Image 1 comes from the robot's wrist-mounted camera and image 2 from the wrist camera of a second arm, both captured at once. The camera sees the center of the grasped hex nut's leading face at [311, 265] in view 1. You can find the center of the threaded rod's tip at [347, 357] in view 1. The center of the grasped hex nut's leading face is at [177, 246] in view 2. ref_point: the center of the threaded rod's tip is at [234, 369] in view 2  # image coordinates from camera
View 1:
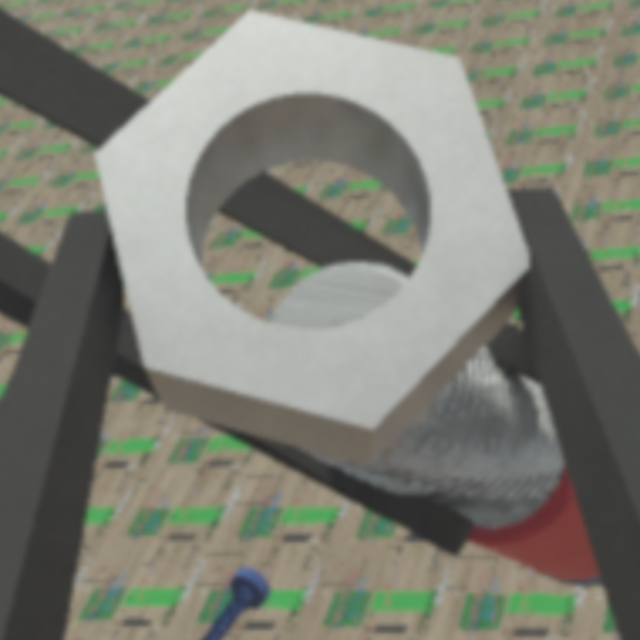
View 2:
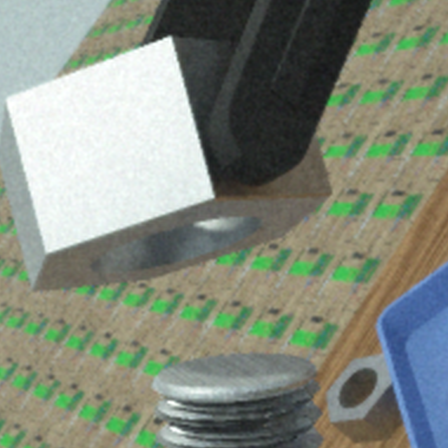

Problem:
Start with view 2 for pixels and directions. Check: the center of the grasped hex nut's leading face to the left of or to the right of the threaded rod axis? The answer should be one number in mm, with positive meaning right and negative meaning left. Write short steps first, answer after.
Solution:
Leading end at [177, 246], threaded rod at [234, 369]
Gap along the axis ≈ 15.0 mm
Pushed straight on, it lands at [188, 374]
Its miss has a component of 46.7 px left
Scale that way ≈ 8.58 px/mm
Offset = 46.7 / 8.58 = 5.4 mm
=> -5.4

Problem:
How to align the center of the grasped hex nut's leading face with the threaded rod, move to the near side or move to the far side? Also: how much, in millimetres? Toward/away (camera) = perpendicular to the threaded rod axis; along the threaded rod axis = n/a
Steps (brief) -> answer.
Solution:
View 2: leading end at [177, 246], threaded rod at [234, 369]
View 1: leading end at [311, 265], threaded rod at [347, 357]
Let g be the gap along the axis, d the offset away from view 2's camera, and s the offset to the right in view 2
s ≈ -5.4 mm
In view 2 it looks 14.4 mm out along the axis: 0.98 g + 0.21 d = 14.4
In view 1 it looks 6.9 mm out along the axis: 0.39 g - 0.92 d - 0.05 s = 6.9
Solving: g = 14.9 mm, d = -0.9 mm
=> Far side, 0.9 mm

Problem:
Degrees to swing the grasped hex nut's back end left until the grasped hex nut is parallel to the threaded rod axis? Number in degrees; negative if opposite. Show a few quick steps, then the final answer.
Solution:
Leading end at [177, 246]
10 mm back along its center line: [154, 161]
If it were straight, that would be at [169, 156]
The difference has a component of 16.1 px left
At about 8.88 px/mm, that's 16.1 / 8.88 = 1.8 mm
Its back end leans asin(1.8 / 10) = 10° that way, so its leading end points right
=> -10

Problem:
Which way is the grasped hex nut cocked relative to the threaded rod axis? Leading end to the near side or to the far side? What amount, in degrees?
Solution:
Near side, 17°
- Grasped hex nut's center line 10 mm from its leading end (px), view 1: [309, 232]
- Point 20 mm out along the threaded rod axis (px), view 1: [271, 310]
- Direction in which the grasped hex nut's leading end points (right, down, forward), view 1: [0.09, 0.45, 0.89]
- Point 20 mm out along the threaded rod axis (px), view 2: [221, 197]
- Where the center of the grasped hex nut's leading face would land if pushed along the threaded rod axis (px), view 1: [365, 303]

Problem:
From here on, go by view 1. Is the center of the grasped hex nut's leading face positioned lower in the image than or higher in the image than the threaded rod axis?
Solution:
Higher

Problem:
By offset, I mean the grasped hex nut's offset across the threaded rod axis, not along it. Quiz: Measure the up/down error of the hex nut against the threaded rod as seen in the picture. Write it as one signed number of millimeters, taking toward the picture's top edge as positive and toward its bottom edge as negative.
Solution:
+5.1 mm
